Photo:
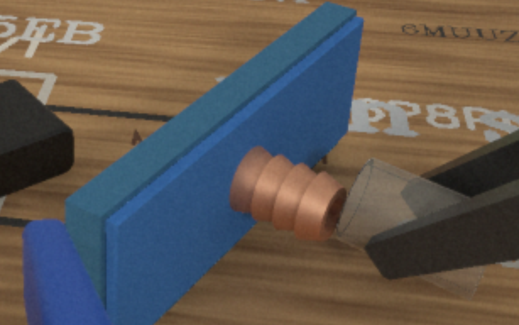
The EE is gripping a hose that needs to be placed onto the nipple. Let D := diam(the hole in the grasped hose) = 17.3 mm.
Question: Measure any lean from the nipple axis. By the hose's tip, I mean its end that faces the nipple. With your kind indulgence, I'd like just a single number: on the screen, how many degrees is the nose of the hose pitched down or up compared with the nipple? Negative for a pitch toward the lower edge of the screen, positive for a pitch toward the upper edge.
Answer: +2°
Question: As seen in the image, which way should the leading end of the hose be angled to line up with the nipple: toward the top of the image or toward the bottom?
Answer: bottom
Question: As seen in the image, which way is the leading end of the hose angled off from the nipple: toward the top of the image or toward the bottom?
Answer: top
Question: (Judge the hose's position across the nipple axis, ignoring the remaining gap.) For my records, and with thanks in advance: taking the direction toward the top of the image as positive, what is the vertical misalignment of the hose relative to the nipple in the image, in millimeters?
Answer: +5.3 mm
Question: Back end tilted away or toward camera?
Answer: away
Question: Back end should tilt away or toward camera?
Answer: toward
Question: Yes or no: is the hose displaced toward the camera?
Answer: No
